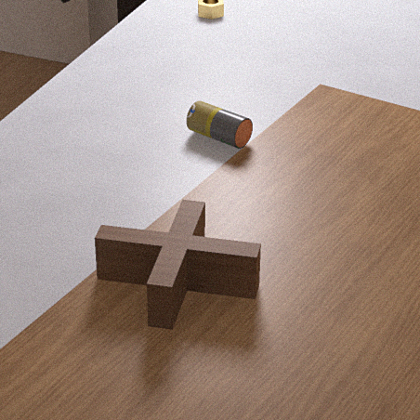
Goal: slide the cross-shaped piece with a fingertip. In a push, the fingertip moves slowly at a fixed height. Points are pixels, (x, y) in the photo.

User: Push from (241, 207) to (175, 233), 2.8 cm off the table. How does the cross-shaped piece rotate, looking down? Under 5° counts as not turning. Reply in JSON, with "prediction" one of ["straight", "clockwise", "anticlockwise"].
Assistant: {"prediction": "anticlockwise"}
